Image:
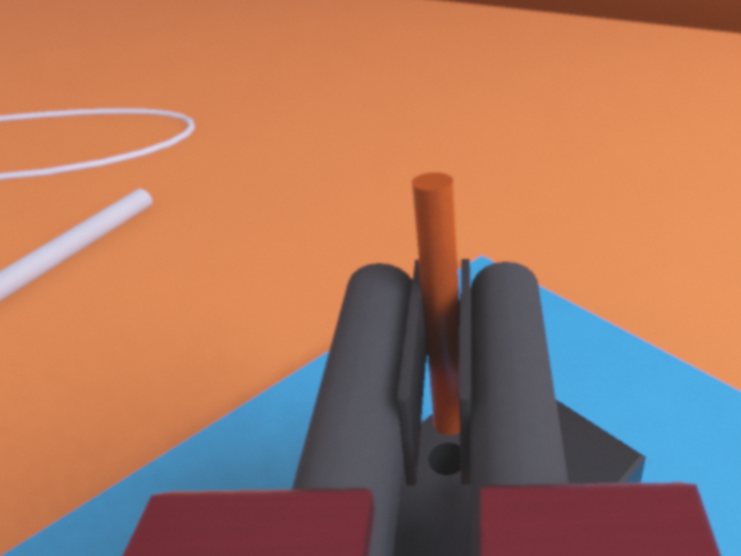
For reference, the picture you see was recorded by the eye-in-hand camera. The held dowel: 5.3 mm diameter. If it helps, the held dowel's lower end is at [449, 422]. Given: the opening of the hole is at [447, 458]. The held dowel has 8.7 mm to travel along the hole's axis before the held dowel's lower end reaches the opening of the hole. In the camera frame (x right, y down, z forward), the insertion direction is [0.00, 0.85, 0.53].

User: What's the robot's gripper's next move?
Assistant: Swing the held dowel's tail end 3° towards the camera, pivoting on its bottom. Move the held dowel 1 mm left. Then slide it straight in.
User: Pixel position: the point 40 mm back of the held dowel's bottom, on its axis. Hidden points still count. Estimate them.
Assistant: [433, 198]
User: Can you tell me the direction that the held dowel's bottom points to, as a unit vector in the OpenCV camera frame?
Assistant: [0.02, 0.87, 0.48]
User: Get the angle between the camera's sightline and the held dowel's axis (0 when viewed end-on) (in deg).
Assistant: 44°
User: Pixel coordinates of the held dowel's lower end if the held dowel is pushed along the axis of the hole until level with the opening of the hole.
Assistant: [451, 457]
